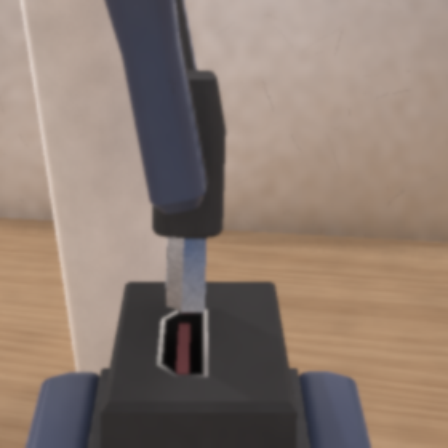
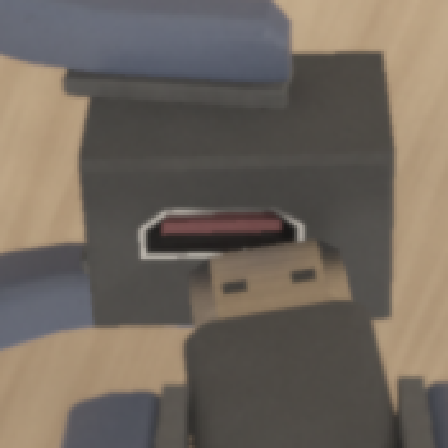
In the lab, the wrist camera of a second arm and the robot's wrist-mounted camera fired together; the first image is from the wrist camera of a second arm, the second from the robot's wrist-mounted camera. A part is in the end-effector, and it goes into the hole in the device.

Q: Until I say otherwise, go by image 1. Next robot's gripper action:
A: Tilt the part's tail end 8° nearer to the camera, pivoting on its tip. Twist it 3° clockwise, as seen from its tail end. Move the part 4 mm nearer to the camera. Then guide it straight in.
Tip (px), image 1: (183, 293)
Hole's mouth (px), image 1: (183, 341)
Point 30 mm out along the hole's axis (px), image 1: (185, 99)
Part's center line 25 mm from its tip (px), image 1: (190, 93)
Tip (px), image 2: (264, 263)
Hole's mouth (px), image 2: (221, 232)
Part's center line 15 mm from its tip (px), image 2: (288, 401)
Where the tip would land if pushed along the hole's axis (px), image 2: (264, 231)
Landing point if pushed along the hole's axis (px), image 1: (183, 323)
